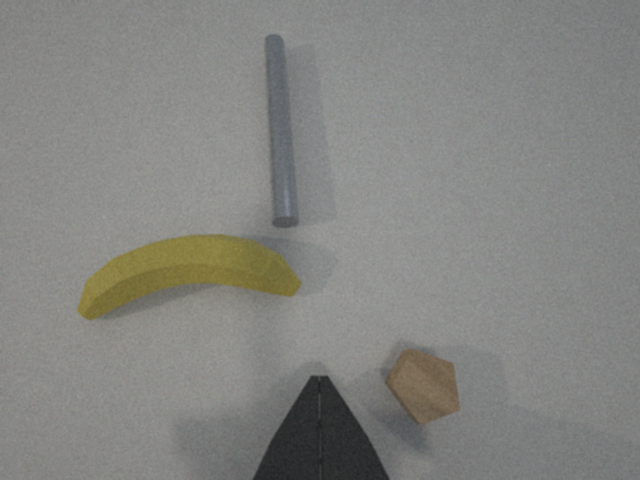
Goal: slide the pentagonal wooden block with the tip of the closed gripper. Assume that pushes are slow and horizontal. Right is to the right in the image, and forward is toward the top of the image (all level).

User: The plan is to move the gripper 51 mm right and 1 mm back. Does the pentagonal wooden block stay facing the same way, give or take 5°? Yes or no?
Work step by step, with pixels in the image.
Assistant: The push goes from [319, 383] to [421, 385].
In the image, it goes mostly right.
The center of mass is at [421, 383].
The push's line passes through the center of mass.
Pushing right, through the center of mass, slides it with almost no turn.
Answer: Yes
